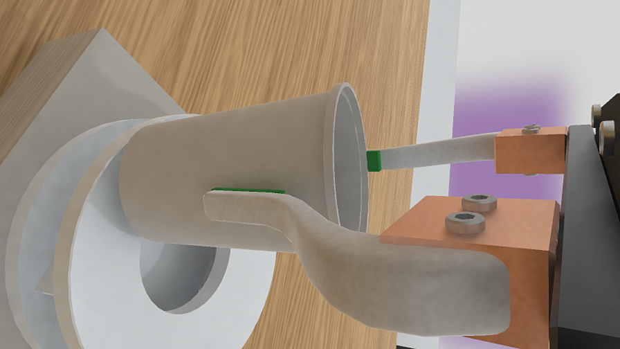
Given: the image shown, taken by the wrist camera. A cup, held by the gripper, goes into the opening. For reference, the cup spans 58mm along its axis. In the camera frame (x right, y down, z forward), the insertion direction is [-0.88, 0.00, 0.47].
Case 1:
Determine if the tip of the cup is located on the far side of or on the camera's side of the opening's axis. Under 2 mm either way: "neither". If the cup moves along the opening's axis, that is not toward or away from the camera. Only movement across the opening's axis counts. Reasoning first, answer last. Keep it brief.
Tip at [162, 182], opening at [191, 250]
Gap along the axis ≈ 3.6 mm
Pushed straight in, it lands at [153, 182]
Its miss has a component of 44.4 px towards the camera
Scale that way ≈ 2.4 px/mm
Offset = 44.4 / 2.4 = 18.5 mm
=> Camera's side
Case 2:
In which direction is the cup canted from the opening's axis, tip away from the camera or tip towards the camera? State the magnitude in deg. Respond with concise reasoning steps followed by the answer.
Tip at [162, 182]
50 mm back along its center line: [324, 174]
If it were straight, that would be at [310, 184]
The difference has a component of 17.0 px away from the camera
At about 1.88 px/mm, that's 17.0 / 1.88 = 9.0 mm
Its tail end leans asin(9.0 / 50) = 10° that way, so its tip points towards the camera
=> Towards, 10°
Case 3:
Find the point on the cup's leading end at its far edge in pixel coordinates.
[195, 190]
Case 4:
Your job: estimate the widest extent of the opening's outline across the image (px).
127 px
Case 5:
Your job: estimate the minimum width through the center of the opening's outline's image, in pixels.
88 px
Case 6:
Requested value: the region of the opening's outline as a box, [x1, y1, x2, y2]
[139, 189, 230, 313]
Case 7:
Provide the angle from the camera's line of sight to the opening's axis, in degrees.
46°
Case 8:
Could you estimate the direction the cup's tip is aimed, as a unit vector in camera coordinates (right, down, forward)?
[-0.95, 0.05, 0.29]
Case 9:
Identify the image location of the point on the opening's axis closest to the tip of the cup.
[199, 251]
